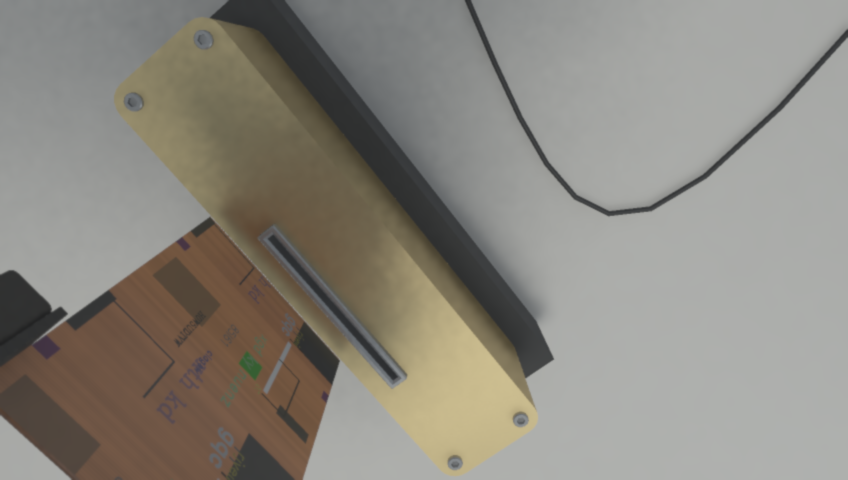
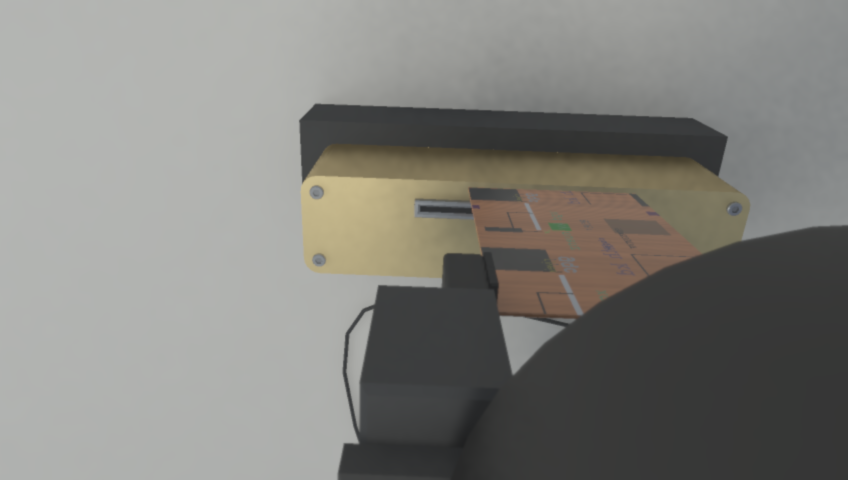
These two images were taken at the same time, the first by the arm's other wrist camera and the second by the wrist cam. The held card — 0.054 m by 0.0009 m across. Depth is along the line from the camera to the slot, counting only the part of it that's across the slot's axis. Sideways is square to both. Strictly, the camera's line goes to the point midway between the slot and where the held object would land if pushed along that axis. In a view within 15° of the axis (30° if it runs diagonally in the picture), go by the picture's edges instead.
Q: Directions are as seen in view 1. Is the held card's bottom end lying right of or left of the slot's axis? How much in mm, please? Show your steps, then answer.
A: Tip at (276, 291), slot at (334, 311)
Gap along the axis ≈ 1.2 mm
Pushed straight in, it lands at (277, 290)
Its miss has a component of 60.9 px left
Scale that way ≈ 3.58 px/mm
Offset = 60.9 / 3.58 = 17.0 mm
Answer: Left, 17.0 mm
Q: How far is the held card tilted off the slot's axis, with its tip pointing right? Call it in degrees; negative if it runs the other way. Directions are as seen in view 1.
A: 1
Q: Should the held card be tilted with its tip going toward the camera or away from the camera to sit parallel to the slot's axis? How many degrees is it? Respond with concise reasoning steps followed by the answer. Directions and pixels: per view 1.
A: If it were straight, the held card would be seen about 25° from end-on
It's seen about 27° from end-on
Its tail end leans 27 - 25 = 2° away from the camera, so its tip points toward the camera
Answer: Away, 2°
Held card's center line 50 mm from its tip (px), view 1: (212, 387)
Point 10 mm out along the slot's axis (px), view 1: (329, 325)
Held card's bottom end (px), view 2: (551, 191)
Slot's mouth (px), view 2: (503, 212)
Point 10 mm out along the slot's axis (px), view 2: (506, 224)
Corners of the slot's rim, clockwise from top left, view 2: (420, 206), (586, 213), (585, 219), (420, 212)
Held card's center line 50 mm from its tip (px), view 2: (589, 249)
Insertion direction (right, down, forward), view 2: [0.02, -0.40, 0.92]
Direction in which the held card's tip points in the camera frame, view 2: [0.02, -0.36, 0.93]
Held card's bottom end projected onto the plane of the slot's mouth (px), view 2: (550, 190)
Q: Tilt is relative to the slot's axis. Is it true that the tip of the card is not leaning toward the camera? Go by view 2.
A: Yes
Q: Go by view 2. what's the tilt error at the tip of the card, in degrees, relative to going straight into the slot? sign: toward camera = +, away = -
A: -2°
